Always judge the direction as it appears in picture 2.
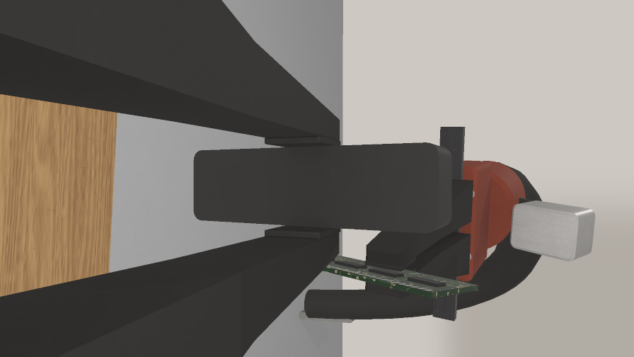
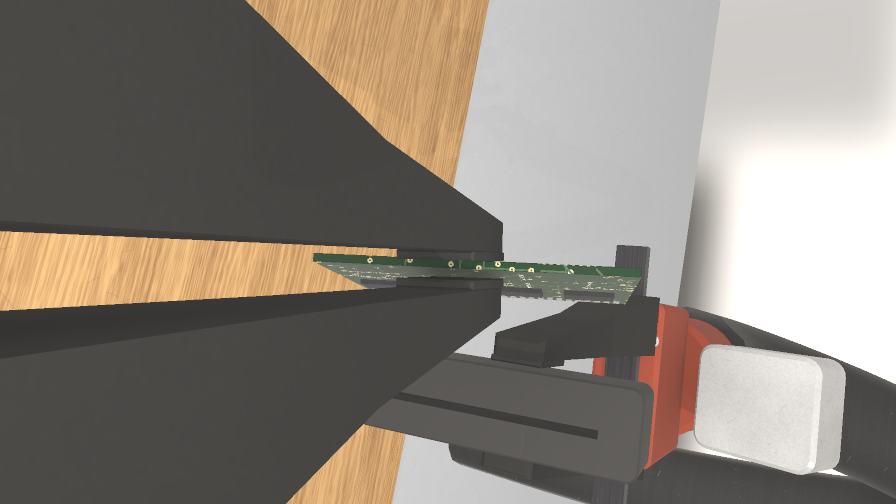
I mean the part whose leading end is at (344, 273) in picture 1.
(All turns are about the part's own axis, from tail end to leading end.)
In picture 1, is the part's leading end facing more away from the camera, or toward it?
toward
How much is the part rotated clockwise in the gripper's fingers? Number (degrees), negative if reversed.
+1
